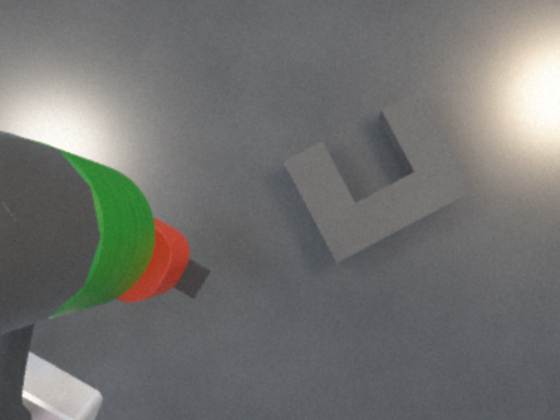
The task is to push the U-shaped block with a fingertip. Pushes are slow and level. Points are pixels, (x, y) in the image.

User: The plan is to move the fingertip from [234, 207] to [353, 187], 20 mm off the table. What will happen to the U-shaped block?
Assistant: It slides along with almost no turn.
